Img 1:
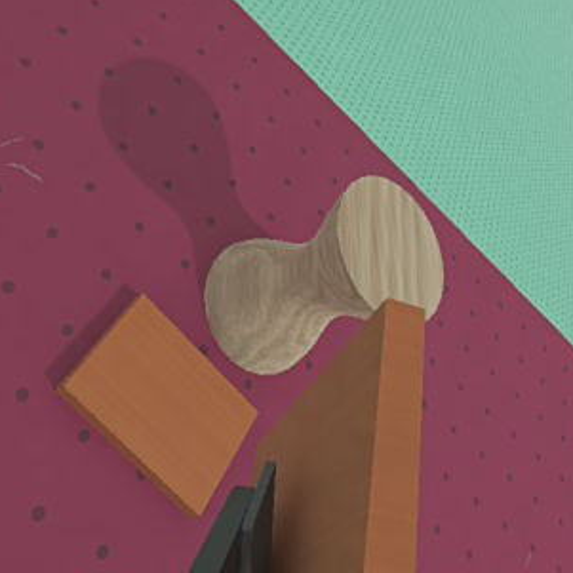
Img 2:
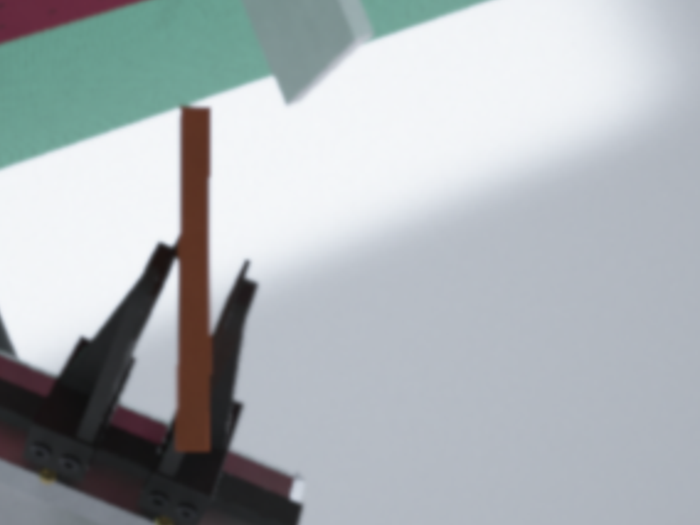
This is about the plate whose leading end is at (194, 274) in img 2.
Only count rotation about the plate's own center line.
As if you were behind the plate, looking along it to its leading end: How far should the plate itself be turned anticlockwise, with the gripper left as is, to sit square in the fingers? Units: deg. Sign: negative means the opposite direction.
23
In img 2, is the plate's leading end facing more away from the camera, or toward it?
Toward
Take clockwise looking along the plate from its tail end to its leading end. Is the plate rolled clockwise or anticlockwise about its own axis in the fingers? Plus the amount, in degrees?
23° clockwise
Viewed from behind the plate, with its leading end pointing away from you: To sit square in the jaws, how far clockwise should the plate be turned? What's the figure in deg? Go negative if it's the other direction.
-23
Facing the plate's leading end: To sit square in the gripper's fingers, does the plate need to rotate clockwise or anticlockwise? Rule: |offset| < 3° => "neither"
Clockwise
